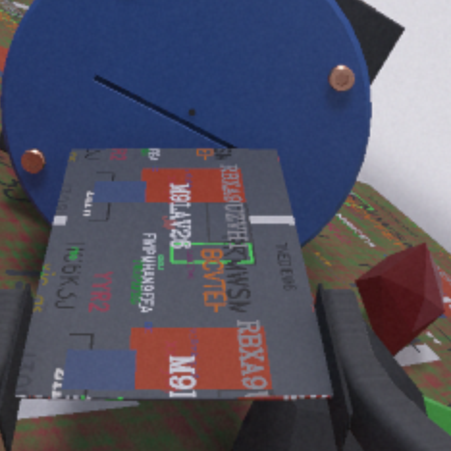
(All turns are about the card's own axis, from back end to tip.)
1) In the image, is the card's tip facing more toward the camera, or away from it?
away
